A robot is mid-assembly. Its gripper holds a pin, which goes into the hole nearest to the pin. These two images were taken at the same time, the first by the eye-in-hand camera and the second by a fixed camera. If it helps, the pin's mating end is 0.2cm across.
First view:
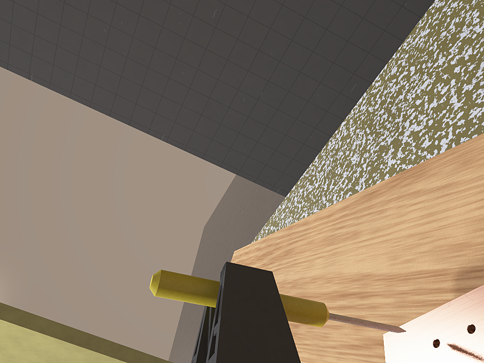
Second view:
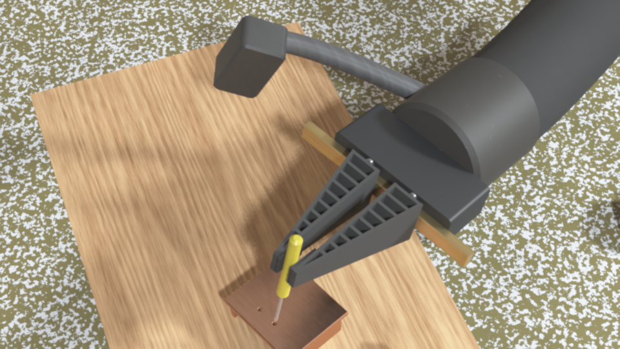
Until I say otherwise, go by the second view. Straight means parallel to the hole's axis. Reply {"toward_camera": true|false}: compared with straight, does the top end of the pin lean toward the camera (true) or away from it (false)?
{"toward_camera": false}
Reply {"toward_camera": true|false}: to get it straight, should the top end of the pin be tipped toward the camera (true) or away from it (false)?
{"toward_camera": true}
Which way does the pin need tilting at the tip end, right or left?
Right
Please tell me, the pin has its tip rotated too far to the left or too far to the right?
Too far to the left.
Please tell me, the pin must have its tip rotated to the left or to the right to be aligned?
To the right.
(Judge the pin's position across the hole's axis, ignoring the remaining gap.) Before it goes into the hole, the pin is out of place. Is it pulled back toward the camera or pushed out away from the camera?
Pulled back
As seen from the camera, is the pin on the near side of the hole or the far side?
near
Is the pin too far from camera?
No
